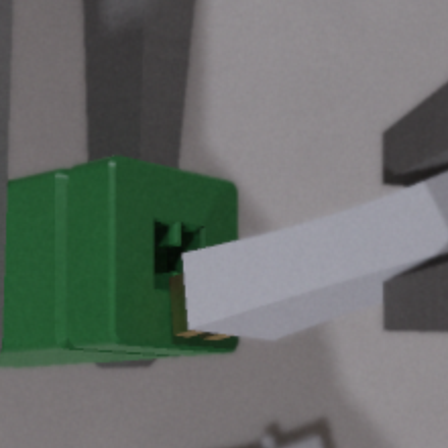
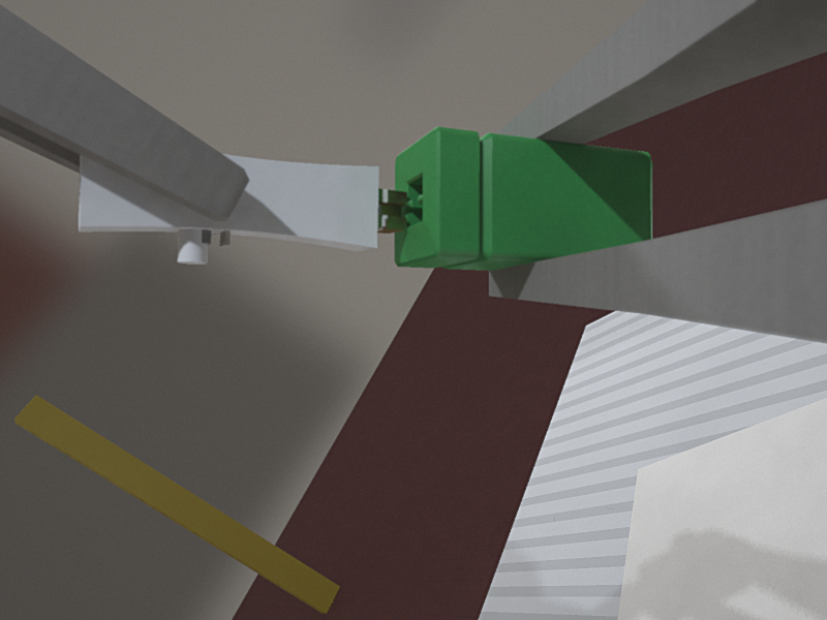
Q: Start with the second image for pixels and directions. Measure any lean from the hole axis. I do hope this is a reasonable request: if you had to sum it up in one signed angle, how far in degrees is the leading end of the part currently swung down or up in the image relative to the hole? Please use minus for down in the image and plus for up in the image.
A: -2°

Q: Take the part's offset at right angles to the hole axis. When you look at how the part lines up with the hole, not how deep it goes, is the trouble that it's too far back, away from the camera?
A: Yes

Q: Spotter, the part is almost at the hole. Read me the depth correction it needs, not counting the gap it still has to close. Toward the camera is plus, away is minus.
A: +5 mm

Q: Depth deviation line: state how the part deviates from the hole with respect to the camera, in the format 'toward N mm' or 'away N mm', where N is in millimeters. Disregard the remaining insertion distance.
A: away 5 mm

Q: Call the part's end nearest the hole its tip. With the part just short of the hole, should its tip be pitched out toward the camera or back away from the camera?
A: Out toward the camera

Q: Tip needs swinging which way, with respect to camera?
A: Toward the camera.

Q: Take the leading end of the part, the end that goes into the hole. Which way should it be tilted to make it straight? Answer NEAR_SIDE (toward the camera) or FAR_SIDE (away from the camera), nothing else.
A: NEAR_SIDE

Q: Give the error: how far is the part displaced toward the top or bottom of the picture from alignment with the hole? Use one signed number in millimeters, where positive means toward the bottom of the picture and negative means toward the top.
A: +2 mm

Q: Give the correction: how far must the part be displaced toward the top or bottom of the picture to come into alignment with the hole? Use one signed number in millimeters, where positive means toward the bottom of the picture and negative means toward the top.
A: -2 mm
